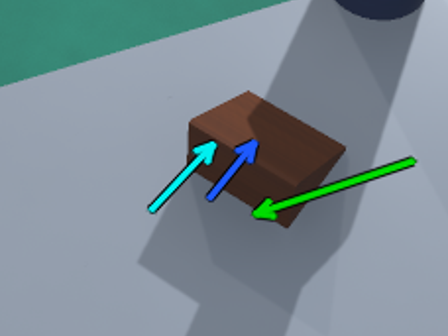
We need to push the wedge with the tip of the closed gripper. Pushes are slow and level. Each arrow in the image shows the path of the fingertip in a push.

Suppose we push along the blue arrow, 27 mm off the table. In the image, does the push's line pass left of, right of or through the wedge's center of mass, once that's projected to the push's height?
Through it

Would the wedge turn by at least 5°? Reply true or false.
false
